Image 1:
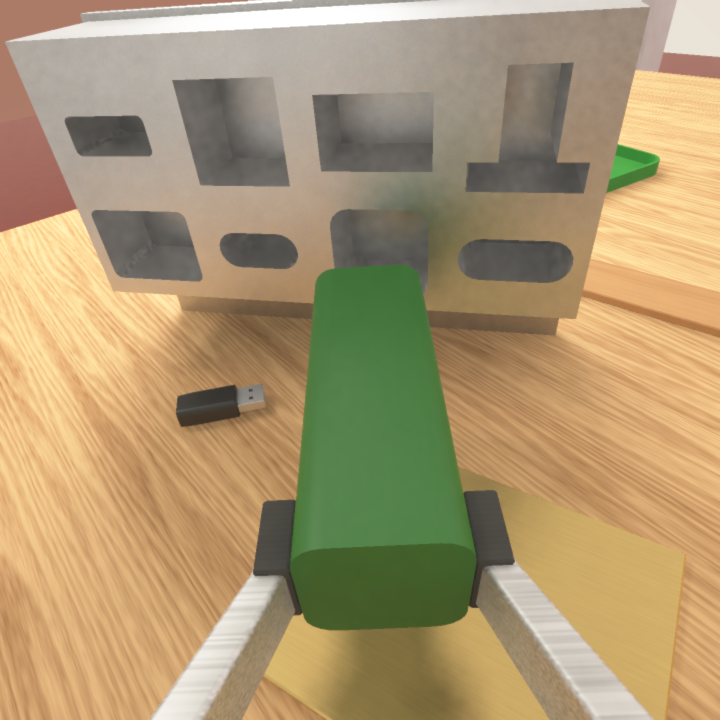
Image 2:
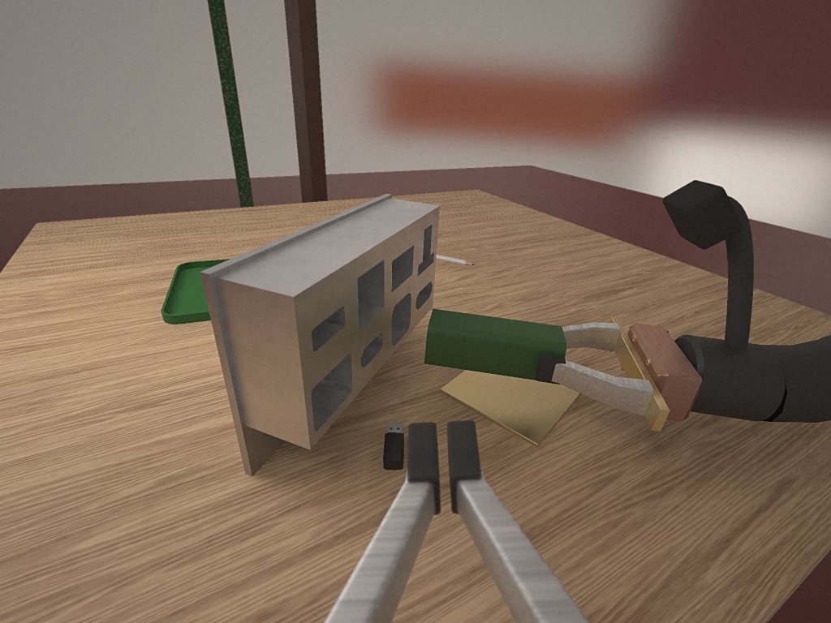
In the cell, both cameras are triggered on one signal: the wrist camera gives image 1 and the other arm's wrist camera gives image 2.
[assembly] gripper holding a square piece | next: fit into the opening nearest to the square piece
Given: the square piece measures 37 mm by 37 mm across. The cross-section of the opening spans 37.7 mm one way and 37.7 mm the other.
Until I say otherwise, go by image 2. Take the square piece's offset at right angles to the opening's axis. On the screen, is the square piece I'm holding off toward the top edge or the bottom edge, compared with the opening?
bottom

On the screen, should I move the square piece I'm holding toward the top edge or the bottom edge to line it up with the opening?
top

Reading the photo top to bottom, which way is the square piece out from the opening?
Toward the bottom

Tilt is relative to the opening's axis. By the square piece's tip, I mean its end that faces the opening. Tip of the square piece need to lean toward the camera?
No

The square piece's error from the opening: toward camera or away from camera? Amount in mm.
Away from camera, 5.0 mm.

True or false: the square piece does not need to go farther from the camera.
True

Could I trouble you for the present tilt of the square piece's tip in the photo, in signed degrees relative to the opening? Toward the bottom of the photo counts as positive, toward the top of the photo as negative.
+6°
